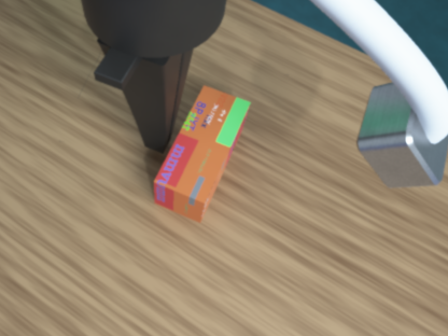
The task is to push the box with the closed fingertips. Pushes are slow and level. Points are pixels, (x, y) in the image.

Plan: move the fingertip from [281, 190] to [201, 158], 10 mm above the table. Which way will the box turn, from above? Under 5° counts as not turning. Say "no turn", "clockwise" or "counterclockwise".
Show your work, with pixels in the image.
In the image, it goes mostly left.
The center of mass is at [202, 153]. Projected to the push's height, it's at [201, 158].
The push's line passes through the center of mass.
Pushing left, through the center of mass, slides it with almost no turn.
Answer: no turn
